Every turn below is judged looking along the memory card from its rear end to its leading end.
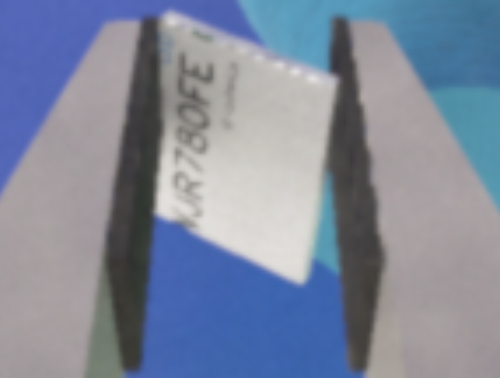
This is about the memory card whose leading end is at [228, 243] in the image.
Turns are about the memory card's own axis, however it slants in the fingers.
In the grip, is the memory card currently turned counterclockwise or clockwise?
Clockwise
